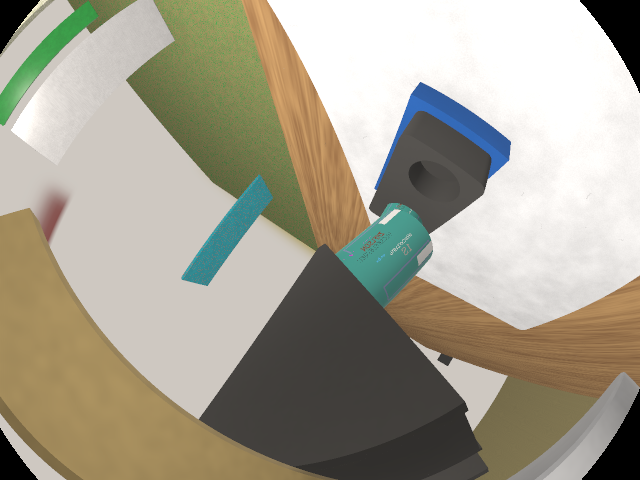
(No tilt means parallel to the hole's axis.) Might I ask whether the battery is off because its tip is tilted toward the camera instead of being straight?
No

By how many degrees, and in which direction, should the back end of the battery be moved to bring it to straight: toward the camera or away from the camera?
11°, away from the camera

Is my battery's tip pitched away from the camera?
Yes.

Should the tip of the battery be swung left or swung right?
It should be swung left.

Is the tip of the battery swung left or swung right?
It's swung right.
